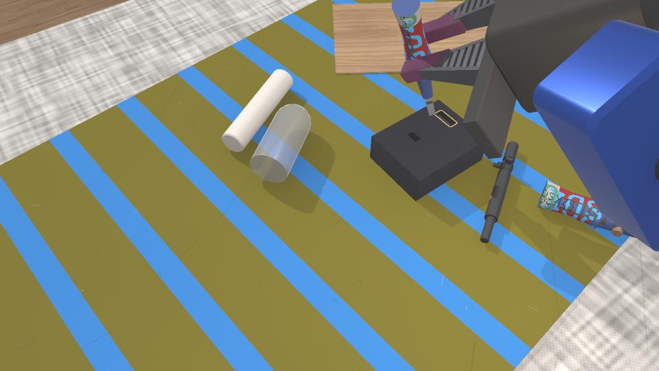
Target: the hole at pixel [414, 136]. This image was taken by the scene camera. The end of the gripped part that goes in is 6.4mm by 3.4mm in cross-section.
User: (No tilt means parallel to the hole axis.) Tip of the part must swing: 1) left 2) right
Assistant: 1
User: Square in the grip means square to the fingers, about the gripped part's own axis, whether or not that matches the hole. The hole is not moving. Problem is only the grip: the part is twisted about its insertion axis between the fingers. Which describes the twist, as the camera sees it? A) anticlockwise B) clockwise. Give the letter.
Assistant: A
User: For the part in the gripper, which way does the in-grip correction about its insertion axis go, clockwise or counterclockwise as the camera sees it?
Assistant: clockwise
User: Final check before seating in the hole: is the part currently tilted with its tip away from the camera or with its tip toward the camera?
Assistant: It is tilted with its tip 7° away from the camera.
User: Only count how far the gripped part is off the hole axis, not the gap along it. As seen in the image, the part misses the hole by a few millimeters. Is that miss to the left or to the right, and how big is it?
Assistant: To the right, 6.7 mm
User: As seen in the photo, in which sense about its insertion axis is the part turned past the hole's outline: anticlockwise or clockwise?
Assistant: clockwise
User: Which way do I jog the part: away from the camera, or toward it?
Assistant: toward
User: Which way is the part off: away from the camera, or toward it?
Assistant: away
